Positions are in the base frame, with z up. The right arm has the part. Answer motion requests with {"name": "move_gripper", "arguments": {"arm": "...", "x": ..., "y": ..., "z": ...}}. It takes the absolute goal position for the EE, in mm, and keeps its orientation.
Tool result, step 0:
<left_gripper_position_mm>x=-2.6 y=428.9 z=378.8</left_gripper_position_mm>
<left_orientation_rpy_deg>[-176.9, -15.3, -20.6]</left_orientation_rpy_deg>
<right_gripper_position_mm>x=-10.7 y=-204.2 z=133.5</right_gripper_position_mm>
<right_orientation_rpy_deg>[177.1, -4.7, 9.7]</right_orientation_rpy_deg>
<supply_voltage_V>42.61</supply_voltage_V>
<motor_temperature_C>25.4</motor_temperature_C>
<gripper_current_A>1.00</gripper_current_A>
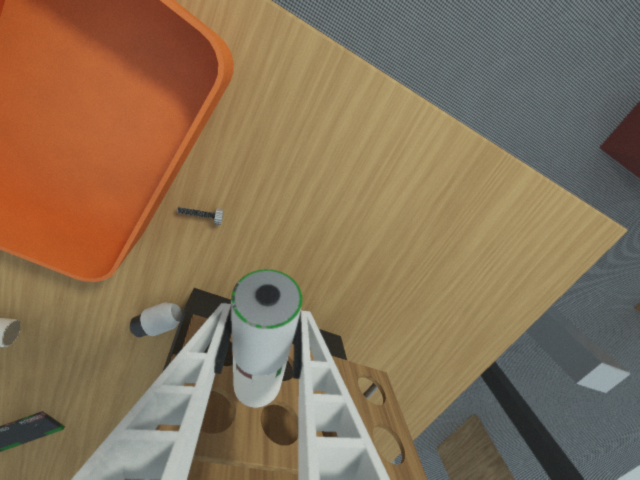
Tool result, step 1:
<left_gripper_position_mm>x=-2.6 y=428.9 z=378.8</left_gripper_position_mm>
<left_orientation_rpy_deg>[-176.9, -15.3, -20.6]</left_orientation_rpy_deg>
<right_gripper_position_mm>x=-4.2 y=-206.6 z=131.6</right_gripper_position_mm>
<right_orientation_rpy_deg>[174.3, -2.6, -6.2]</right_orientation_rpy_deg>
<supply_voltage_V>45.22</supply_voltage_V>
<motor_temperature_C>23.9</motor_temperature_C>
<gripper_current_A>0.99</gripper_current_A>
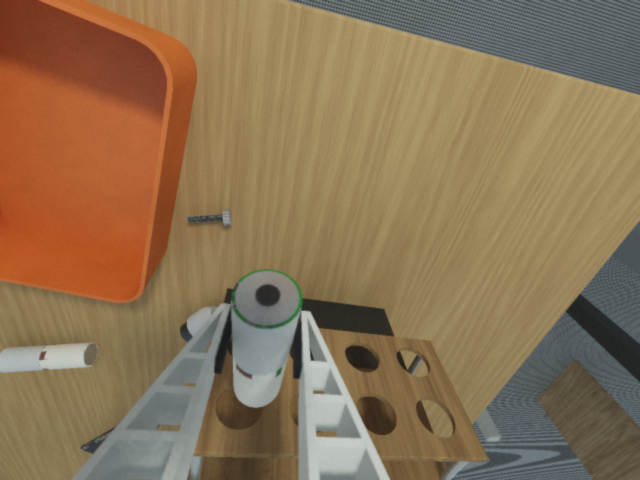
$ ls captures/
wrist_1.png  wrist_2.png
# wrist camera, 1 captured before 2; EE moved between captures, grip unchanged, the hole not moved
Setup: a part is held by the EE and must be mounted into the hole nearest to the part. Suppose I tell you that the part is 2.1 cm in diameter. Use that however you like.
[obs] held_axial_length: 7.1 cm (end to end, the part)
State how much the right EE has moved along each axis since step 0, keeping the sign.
x=6.5 y=-2.4 z=-1.9

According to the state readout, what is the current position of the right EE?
x=-4.2 y=-206.6 z=131.6
